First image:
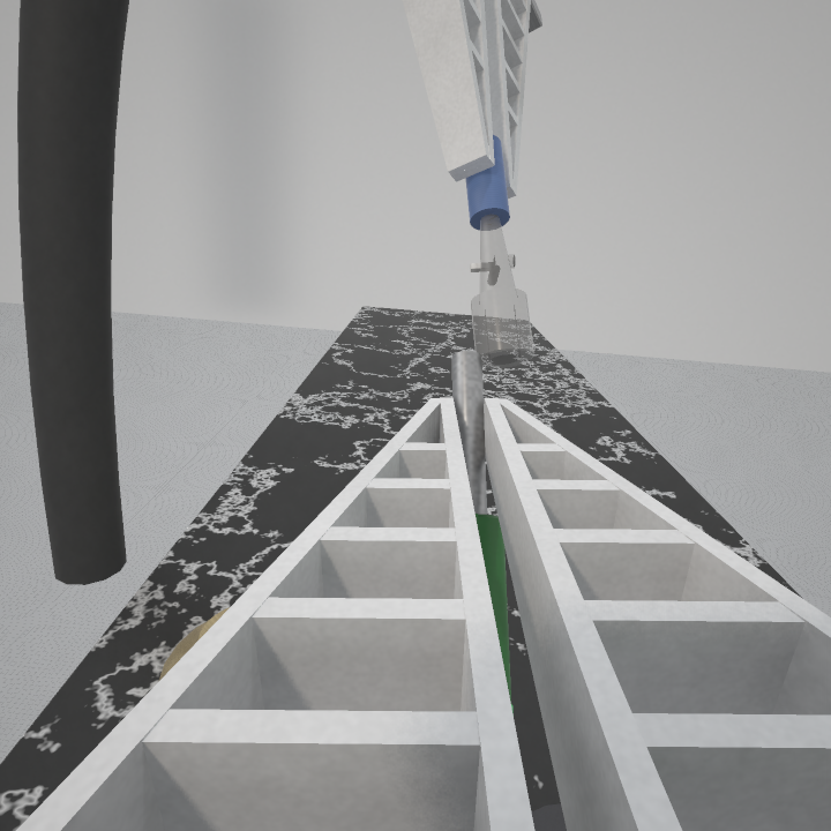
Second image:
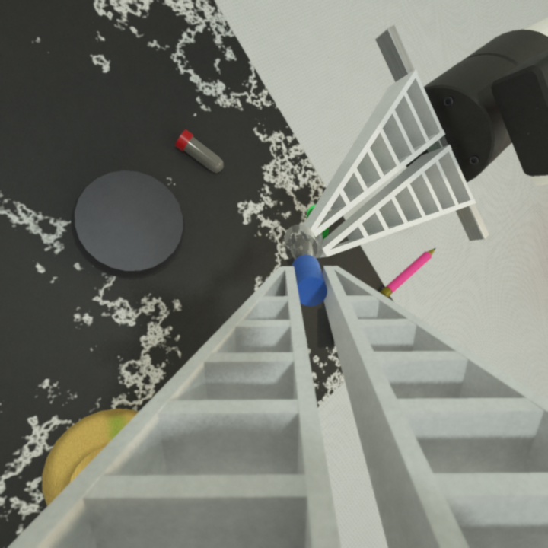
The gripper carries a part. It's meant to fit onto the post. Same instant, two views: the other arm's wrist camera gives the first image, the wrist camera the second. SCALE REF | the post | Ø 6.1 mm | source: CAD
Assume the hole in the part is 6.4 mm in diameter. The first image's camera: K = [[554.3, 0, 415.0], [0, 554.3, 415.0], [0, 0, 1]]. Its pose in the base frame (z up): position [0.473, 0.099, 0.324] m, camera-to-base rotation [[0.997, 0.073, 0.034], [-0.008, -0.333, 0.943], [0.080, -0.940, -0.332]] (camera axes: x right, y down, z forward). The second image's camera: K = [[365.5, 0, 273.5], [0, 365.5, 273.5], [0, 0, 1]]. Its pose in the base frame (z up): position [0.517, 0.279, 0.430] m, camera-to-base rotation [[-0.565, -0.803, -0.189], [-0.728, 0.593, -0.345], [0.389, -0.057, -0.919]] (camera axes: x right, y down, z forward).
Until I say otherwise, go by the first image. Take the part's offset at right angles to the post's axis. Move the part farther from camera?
No

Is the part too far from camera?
Yes

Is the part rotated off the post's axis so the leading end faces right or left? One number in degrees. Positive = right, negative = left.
3

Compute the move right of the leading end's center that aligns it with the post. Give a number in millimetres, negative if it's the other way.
-7.8

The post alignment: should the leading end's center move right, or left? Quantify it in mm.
7.8 mm left

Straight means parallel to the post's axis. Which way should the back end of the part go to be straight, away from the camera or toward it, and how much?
Away from the camera, 6 degrees.

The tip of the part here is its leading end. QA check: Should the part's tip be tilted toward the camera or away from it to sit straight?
The tip should be tilted 6° toward the camera.
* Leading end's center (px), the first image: [505, 359]
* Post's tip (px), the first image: [466, 357]
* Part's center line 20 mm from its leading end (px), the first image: [495, 272]
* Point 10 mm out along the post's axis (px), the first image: [465, 313]
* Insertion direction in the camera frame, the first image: [-0.01, 0.95, -0.33]
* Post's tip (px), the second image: [315, 251]
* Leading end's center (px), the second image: [299, 238]
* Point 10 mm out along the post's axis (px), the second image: [314, 259]
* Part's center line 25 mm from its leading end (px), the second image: [303, 259]
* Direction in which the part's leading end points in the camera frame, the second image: [0.00, -0.38, 0.93]
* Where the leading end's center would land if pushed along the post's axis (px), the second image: [299, 237]
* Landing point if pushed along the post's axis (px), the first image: [505, 363]
